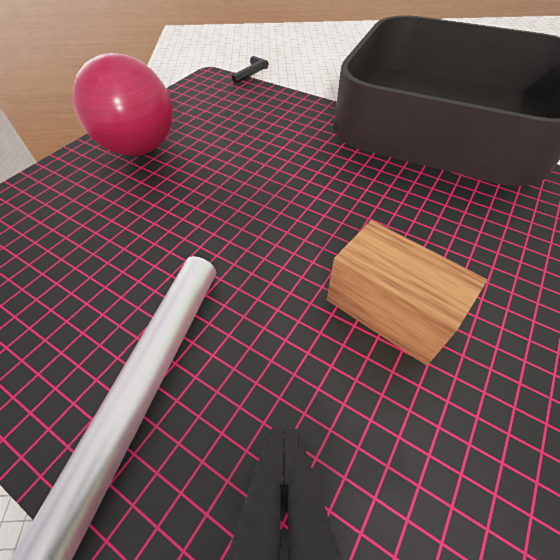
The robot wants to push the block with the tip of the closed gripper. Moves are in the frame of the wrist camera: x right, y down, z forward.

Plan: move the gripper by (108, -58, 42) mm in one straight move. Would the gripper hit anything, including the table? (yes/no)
yes
